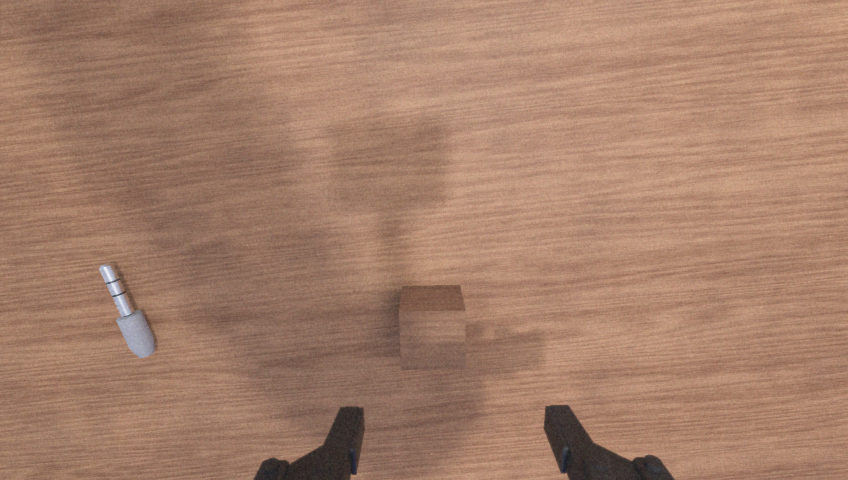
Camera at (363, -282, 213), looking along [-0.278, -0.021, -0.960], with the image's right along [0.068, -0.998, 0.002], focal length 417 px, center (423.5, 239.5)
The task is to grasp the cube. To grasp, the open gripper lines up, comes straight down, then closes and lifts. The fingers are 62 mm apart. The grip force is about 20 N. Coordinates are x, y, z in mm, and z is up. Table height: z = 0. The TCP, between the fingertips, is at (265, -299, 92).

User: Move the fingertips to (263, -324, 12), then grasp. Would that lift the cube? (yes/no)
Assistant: no
